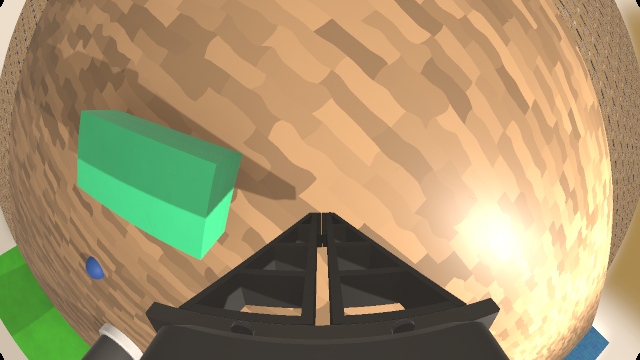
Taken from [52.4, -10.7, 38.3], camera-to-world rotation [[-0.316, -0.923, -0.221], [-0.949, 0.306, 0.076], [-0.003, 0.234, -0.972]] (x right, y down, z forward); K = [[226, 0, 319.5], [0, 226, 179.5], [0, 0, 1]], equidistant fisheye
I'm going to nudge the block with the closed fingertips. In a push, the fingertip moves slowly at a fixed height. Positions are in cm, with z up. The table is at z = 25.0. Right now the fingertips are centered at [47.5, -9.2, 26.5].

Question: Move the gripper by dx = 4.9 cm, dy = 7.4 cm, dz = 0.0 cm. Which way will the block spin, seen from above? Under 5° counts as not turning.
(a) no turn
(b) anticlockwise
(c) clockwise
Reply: a
